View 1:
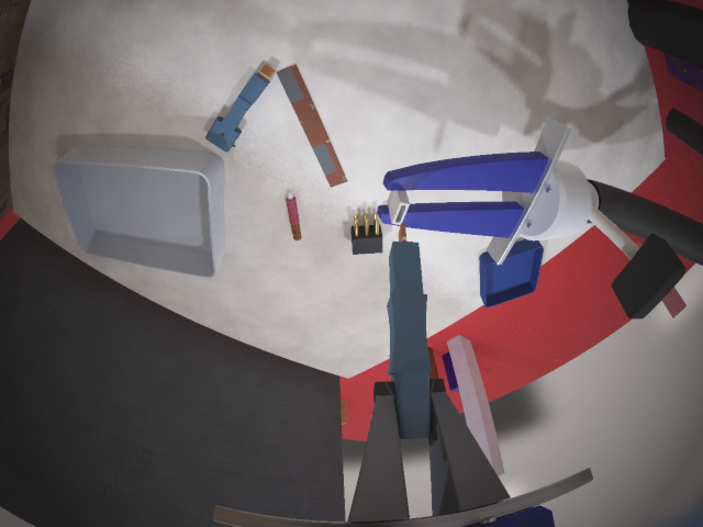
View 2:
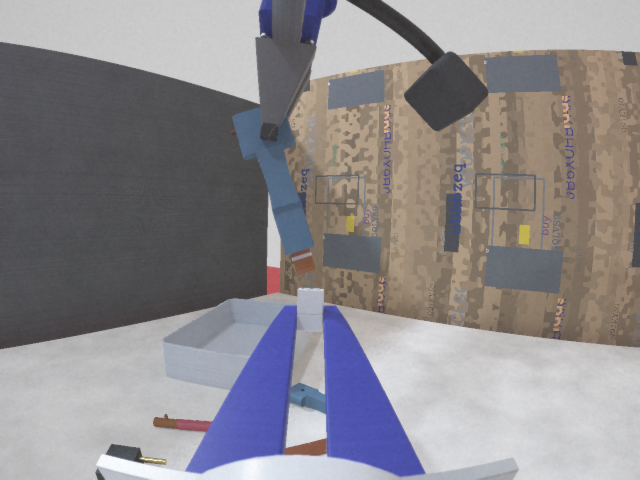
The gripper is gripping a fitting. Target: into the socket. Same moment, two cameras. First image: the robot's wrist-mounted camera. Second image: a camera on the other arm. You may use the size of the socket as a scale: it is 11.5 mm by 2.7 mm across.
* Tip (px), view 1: (401, 228)
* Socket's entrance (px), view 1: (400, 214)
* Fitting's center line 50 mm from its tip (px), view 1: (407, 325)
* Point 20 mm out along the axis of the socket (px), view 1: (406, 237)
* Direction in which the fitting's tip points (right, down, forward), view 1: [0.03, -0.89, 0.46]
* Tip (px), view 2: (306, 272)
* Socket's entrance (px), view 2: (311, 289)
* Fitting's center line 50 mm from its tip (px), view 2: (280, 186)
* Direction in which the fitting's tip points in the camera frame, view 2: [0.29, 0.95, 0.04]
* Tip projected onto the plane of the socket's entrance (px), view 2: (306, 288)
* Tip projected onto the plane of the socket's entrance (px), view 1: (399, 218)

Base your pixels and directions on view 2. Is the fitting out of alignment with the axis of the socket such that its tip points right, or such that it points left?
Right

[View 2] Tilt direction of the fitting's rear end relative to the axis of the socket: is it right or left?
Left

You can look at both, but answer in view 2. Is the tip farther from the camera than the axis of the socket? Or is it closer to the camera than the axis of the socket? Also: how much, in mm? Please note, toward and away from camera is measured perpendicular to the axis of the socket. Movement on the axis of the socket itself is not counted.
Farther, 0.3 mm

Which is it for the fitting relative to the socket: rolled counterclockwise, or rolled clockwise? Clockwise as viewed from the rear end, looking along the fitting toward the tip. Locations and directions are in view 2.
Counterclockwise

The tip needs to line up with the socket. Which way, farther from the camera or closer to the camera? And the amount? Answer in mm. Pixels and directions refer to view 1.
Closer, 2.4 mm

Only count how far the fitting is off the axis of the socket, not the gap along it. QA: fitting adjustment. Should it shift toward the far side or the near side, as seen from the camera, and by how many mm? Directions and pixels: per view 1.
Near side, 2.4 mm
